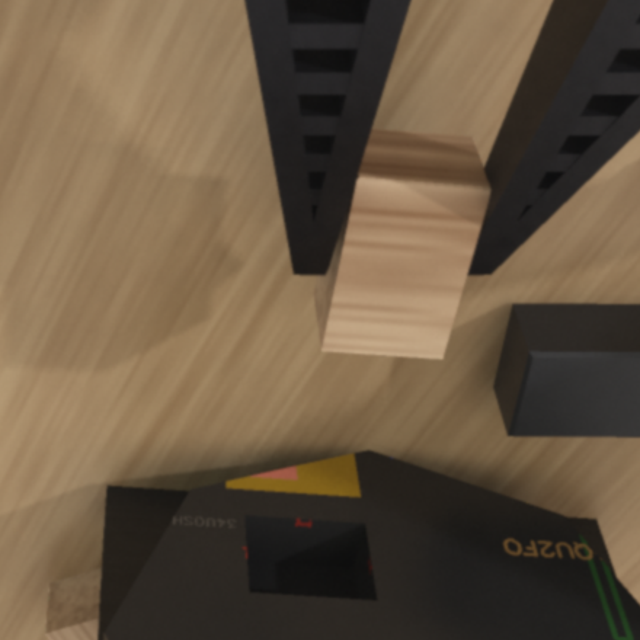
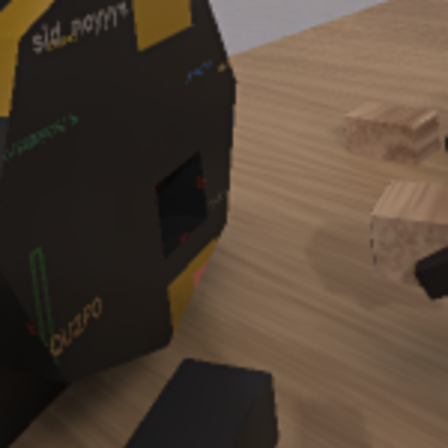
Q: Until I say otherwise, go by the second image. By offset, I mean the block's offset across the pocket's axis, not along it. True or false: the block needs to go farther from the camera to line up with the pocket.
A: True
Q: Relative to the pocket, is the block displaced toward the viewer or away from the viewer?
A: Toward the viewer
